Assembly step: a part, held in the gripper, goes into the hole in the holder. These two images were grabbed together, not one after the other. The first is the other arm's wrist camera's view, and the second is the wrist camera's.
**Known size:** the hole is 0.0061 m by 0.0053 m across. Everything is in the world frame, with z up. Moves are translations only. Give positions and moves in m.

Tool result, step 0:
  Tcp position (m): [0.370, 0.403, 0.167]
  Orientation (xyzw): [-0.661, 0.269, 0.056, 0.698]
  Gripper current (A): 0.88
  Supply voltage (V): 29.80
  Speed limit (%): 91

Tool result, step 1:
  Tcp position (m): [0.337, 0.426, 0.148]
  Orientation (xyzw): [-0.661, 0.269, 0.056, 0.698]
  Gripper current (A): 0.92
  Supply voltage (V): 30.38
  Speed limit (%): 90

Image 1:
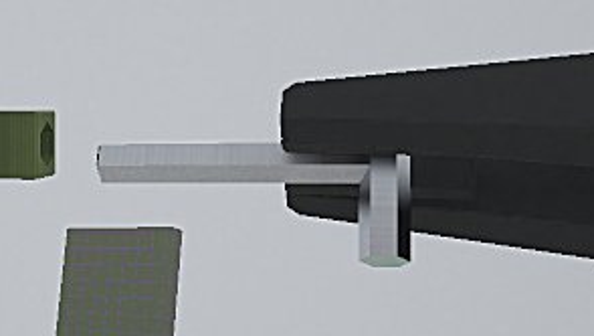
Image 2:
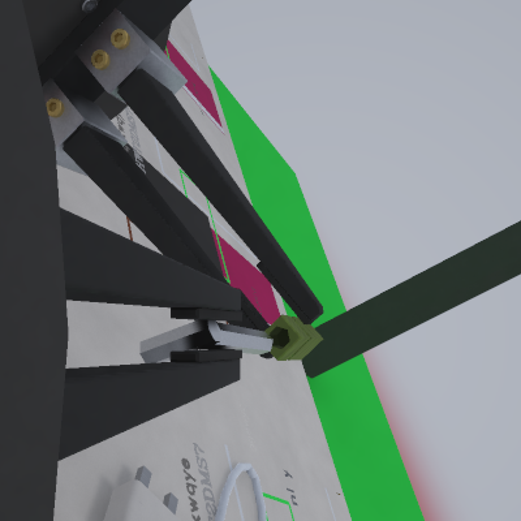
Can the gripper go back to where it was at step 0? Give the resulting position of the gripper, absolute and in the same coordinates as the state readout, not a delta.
[0.370, 0.403, 0.167]
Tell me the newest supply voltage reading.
30.38 V
